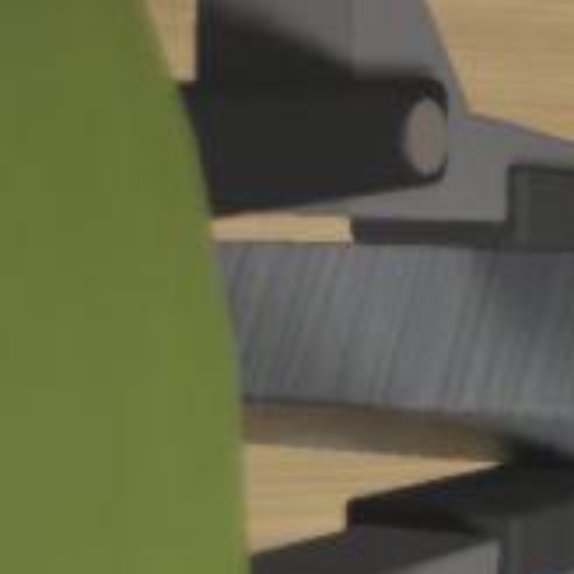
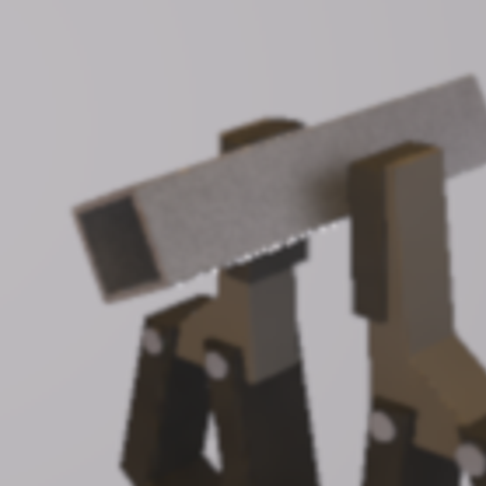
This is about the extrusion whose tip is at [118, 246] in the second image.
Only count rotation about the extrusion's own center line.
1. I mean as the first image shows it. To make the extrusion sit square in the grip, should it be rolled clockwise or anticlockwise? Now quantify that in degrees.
anticlockwise, 25°

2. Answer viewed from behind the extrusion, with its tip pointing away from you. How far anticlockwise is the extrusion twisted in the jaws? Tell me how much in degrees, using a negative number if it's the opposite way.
-25

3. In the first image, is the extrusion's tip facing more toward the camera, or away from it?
away
